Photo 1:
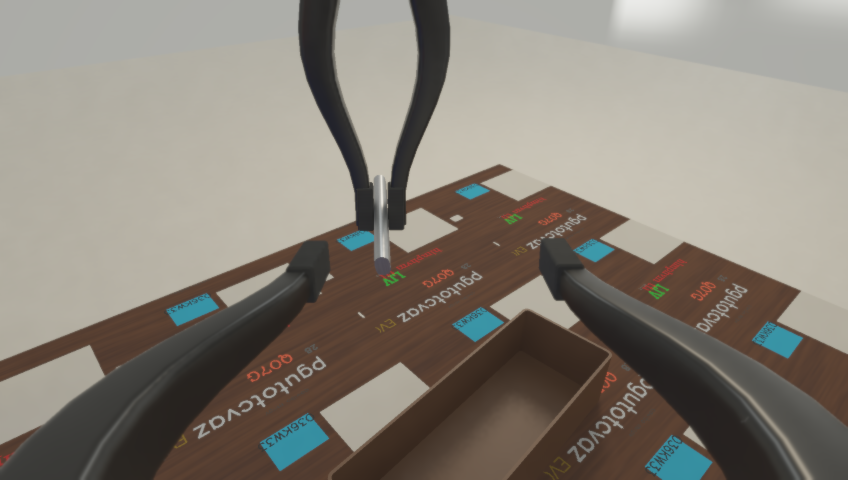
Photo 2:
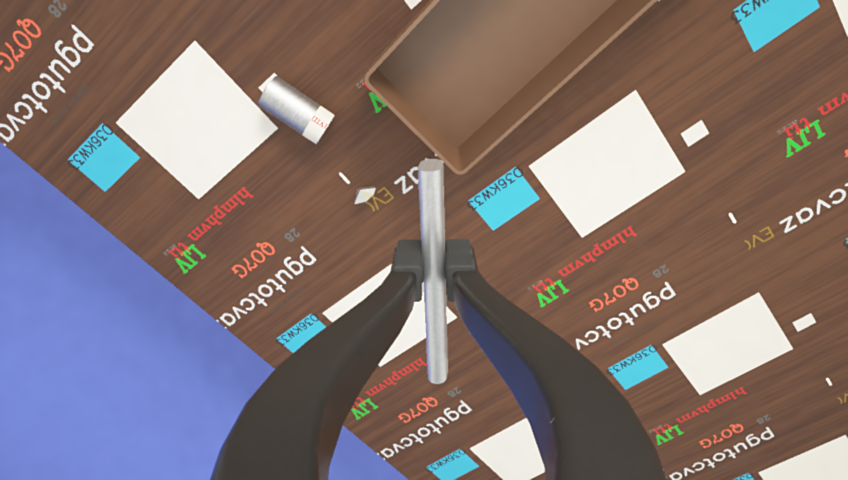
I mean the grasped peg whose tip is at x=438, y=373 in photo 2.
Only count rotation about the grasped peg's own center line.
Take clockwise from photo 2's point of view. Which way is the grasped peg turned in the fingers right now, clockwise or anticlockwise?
Clockwise
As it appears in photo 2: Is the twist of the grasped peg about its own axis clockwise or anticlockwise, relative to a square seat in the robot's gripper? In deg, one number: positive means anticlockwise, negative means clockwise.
-10
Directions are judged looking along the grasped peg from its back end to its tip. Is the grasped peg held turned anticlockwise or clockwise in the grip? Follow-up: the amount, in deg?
Clockwise, 10 deg
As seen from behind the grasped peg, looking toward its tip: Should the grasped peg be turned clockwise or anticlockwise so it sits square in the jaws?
Anticlockwise
